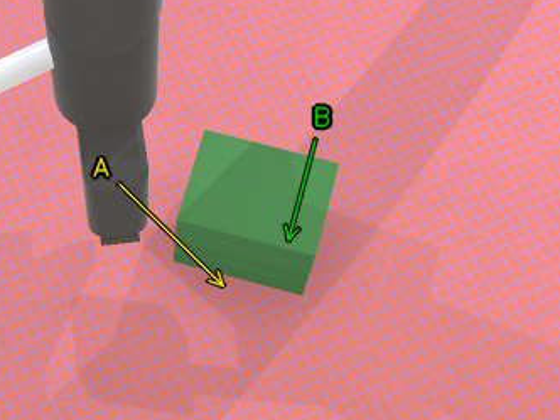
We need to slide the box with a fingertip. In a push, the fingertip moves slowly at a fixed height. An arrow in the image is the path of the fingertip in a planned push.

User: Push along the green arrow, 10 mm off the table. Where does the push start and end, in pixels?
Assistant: From [315, 139] to [288, 240]

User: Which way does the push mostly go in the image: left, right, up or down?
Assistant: down

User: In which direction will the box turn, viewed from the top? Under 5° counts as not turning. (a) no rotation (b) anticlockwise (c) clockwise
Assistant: c
